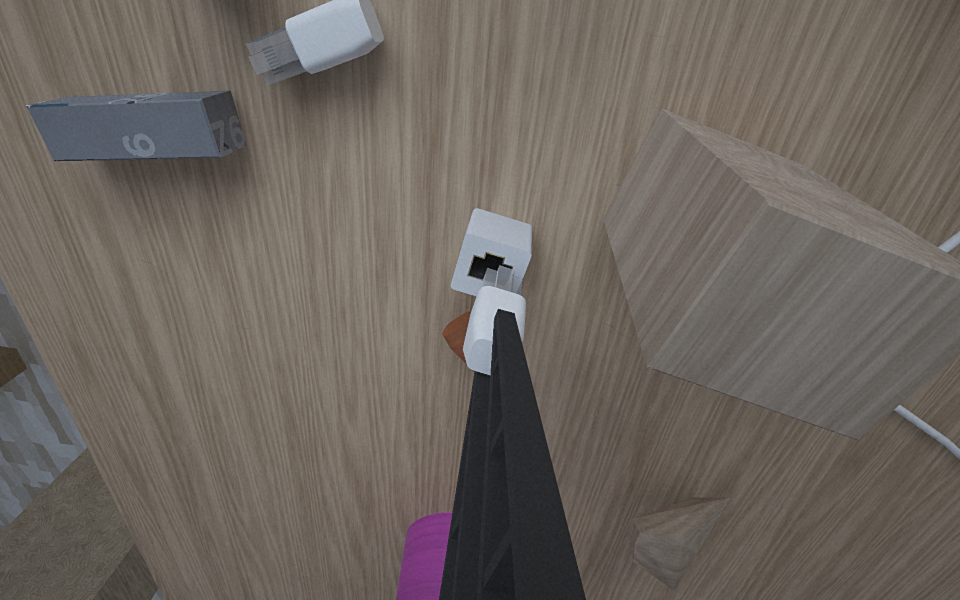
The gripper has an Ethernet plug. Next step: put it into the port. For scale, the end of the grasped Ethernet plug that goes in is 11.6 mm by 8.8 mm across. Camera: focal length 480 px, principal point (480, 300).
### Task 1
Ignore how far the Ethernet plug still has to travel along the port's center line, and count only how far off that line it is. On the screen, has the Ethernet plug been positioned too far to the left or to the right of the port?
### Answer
It has been positioned too far to the right.

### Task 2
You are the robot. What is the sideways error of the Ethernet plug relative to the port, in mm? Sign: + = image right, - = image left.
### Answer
+4 mm

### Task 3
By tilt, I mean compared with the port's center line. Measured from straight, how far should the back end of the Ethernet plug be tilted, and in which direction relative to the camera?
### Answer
3.2°, toward the camera

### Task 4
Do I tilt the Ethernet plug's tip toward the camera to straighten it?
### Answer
No.

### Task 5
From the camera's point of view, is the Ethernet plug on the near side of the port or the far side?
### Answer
The far side.
